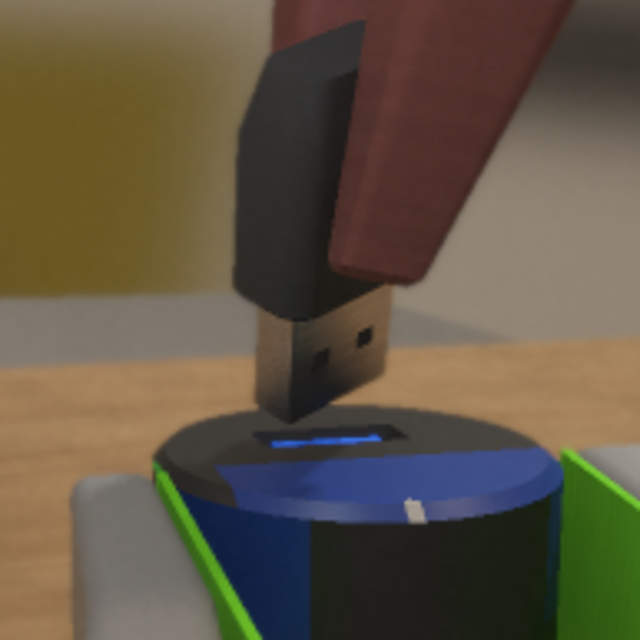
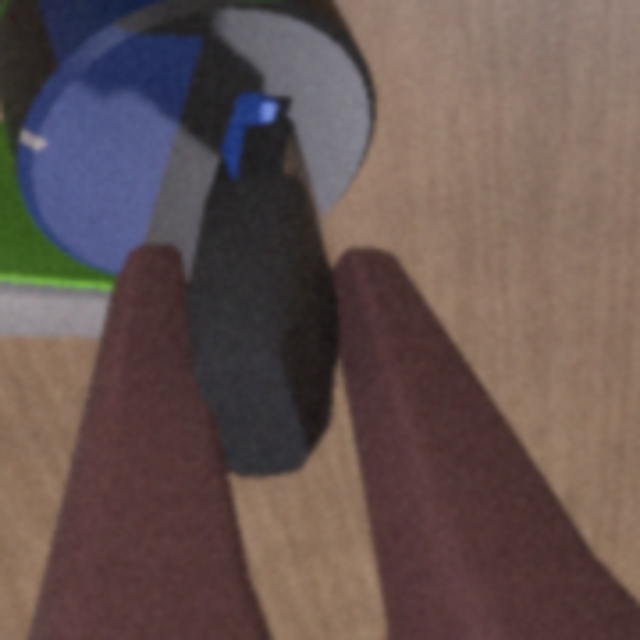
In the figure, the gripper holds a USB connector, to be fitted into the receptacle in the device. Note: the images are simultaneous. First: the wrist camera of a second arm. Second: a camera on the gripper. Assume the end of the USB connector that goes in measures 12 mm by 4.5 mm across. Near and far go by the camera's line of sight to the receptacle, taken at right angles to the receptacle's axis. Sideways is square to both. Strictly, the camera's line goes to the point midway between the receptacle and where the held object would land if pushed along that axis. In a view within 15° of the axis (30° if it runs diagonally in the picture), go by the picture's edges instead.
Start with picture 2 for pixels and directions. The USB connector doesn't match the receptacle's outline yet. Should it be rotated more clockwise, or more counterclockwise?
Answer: It should be rotated more clockwise.
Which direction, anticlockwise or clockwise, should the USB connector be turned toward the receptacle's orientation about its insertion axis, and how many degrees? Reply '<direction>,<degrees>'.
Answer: clockwise,29
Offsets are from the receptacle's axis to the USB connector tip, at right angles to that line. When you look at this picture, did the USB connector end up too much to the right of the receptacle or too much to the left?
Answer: right
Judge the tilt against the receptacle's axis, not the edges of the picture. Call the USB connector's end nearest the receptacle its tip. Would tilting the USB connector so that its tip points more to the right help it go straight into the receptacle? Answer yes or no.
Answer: no
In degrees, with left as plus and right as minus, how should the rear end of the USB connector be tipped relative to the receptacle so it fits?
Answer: -16°
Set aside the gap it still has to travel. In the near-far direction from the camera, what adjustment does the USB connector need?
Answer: Move it nearer the camera.
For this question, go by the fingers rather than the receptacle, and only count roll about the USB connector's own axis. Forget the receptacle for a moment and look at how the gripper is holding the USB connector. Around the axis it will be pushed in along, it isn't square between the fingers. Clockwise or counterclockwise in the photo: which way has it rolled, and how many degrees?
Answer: counterclockwise, 29 degrees
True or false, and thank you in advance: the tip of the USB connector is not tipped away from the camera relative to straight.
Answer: False
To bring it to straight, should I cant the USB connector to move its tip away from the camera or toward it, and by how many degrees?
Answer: Tip toward the camera, 15°
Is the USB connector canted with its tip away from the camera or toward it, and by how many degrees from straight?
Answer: Tip away from the camera, 15°
